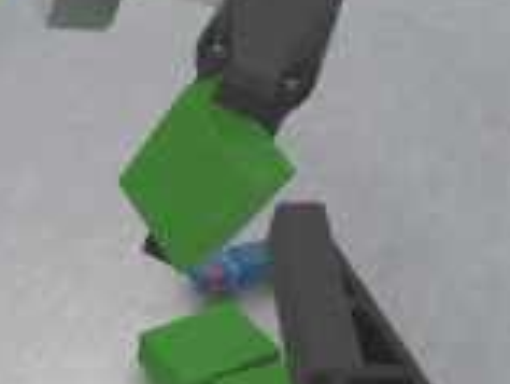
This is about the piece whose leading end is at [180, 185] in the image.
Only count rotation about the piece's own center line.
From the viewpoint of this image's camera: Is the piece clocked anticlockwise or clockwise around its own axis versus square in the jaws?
Clockwise
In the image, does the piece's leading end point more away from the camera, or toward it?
Toward
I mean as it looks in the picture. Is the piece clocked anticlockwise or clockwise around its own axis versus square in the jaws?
Clockwise
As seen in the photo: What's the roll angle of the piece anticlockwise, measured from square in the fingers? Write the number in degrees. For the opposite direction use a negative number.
-13
